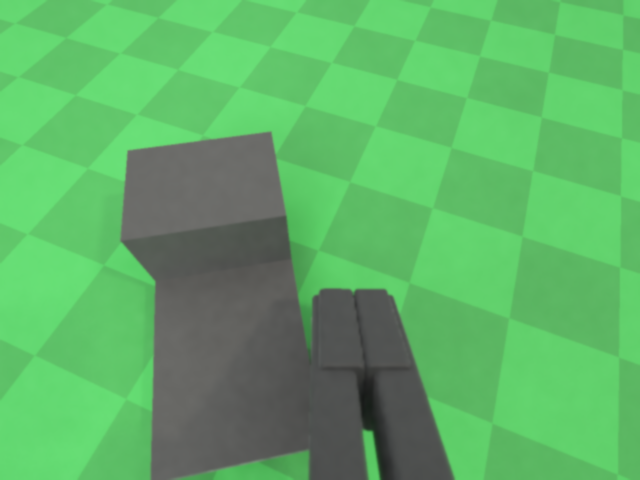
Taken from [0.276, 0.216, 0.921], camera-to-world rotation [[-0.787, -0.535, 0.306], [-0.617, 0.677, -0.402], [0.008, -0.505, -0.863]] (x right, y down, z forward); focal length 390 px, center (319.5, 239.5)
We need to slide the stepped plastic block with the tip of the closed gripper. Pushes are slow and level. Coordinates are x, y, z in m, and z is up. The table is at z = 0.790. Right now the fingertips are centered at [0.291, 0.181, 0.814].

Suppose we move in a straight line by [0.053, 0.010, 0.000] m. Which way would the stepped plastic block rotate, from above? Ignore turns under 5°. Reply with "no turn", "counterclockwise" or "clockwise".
no turn

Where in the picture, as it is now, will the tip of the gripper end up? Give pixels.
[198, 241]

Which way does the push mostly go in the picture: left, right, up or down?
left
